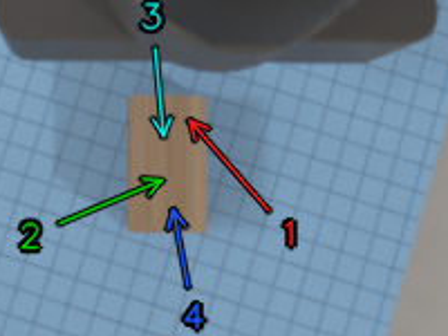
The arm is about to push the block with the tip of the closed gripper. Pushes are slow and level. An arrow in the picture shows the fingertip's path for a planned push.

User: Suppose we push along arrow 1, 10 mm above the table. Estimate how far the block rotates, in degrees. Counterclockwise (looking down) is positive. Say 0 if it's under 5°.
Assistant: 25
